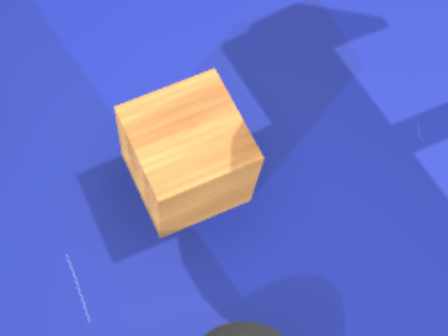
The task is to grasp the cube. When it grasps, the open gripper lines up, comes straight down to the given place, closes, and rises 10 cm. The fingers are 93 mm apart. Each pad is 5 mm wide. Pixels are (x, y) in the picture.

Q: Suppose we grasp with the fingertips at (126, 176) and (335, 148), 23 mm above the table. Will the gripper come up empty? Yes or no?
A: No
